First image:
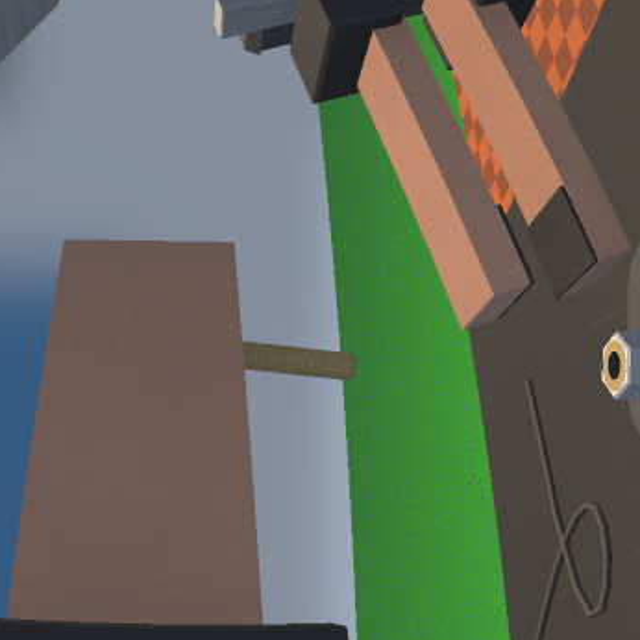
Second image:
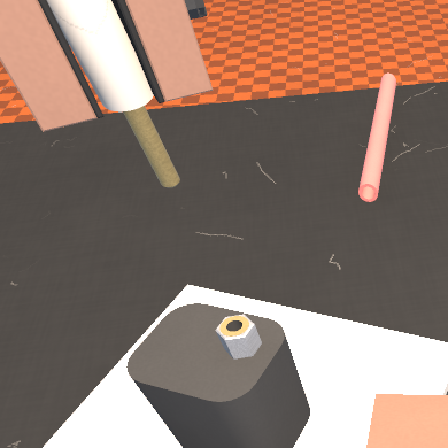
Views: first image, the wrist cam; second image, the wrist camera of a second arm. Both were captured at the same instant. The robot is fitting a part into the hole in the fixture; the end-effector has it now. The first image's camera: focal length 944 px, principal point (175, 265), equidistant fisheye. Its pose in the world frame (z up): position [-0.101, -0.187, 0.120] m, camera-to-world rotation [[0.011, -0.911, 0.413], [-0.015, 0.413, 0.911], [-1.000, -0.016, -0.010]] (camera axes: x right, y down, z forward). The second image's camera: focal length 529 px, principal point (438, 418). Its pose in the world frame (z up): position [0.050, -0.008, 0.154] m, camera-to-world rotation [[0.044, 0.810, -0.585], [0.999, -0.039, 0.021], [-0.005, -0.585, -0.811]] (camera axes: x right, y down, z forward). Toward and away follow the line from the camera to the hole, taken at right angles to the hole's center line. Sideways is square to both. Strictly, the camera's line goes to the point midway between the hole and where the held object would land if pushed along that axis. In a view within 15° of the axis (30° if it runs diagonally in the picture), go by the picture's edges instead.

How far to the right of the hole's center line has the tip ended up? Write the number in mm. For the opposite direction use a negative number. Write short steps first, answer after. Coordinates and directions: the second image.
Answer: Tip at (171, 183), hole at (234, 326)
Gap along the axis ≈ 41.8 mm
Pushed straight in, it lands at (234, 326)
Its miss has a component of 0.3 px left
Scale that way ≈ 3.77 px/mm
Offset = 0.3 / 3.77 = 0.1 mm
Answer: -0.1

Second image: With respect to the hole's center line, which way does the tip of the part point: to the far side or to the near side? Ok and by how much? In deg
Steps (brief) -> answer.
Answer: Tip at (171, 183)
30 mm back along its center line: (89, 22)
If it were straight, that would be at (97, 13)
The difference has a component of 5.9 px to the near side
At about 2.11 px/mm, that's 5.9 / 2.11 = 2.8 mm
Its tail end leans asin(2.8 / 30) = 5° that way, so its tip points to the far side
Answer: far side, 5°
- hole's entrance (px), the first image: (614, 365)
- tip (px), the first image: (355, 367)
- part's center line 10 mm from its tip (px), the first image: (286, 359)
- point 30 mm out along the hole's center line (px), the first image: (432, 367)
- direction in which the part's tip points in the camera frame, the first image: [0.99, 0.12, -0.03]
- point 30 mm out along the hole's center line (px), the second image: (193, 231)
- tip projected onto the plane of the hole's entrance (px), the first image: (614, 365)

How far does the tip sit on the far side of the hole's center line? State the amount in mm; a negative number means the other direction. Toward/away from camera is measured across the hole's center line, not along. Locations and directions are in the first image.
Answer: -0.1
